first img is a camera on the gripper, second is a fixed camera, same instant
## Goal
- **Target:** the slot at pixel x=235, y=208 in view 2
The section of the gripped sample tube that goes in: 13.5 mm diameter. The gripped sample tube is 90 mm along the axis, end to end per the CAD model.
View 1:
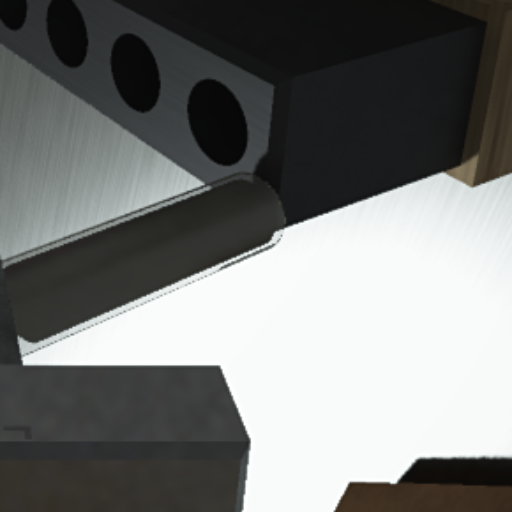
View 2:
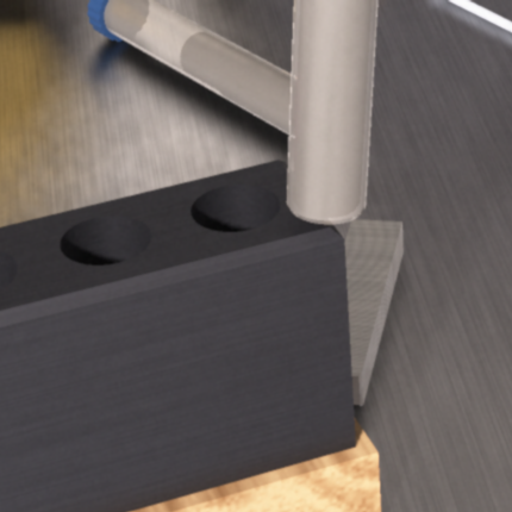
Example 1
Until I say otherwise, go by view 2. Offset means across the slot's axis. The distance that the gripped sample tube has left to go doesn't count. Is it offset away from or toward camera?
Toward
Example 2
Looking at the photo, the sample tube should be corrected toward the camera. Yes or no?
No
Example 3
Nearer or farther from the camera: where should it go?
farther
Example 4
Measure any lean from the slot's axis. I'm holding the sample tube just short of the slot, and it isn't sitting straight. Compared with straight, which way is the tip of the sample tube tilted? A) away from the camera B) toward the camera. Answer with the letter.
B
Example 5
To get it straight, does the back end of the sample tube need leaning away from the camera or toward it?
Toward the camera
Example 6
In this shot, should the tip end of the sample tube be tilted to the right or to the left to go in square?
It should be tilted to the right.
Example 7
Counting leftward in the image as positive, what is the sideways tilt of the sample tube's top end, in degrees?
-6°
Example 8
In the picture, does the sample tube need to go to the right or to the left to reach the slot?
It needs to go to the left.
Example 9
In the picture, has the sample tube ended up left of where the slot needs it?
No
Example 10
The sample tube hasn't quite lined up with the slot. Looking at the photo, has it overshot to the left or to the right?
It has overshot to the right.
